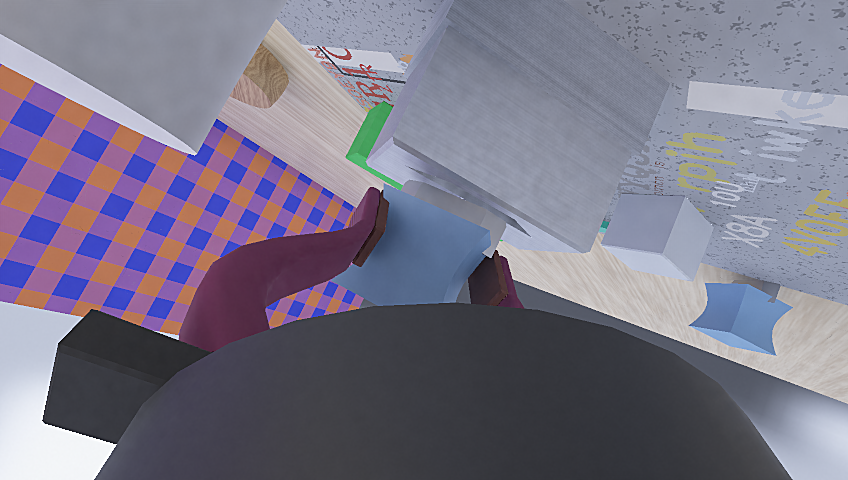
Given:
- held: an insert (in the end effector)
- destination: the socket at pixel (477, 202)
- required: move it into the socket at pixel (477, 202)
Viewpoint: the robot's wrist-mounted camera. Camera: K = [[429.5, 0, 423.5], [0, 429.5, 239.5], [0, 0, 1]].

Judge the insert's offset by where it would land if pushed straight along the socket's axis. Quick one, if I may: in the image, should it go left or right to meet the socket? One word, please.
right
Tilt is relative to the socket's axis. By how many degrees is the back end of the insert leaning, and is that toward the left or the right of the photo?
2°, toward the left.
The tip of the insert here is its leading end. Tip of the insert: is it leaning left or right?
Right.
